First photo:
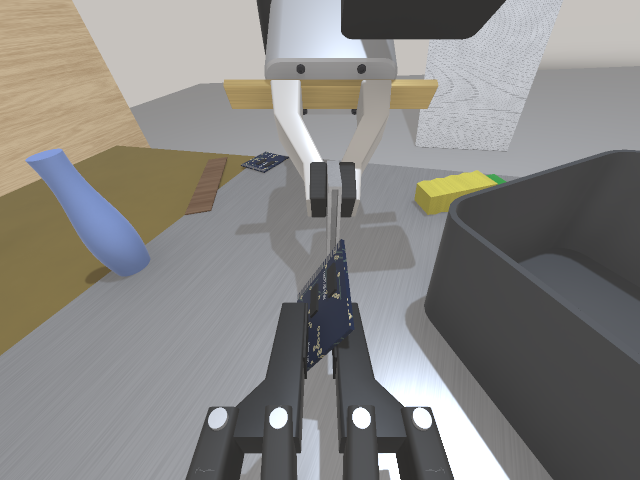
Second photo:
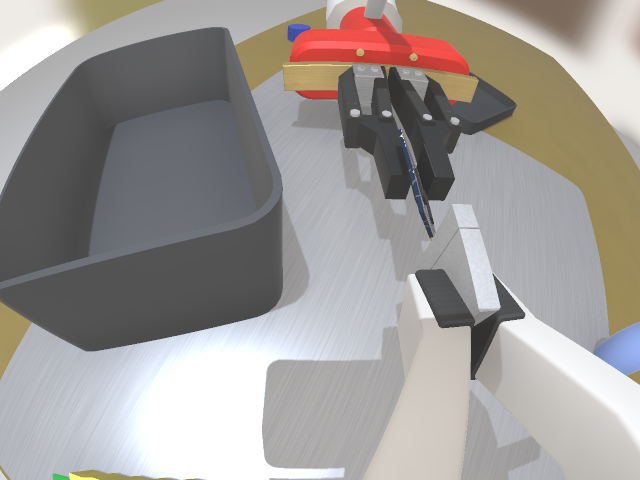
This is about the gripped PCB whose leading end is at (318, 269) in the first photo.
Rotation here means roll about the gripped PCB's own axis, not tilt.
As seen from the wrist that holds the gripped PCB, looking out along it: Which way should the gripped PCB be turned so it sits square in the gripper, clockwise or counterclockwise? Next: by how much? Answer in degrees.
Counterclockwise, 29.1°
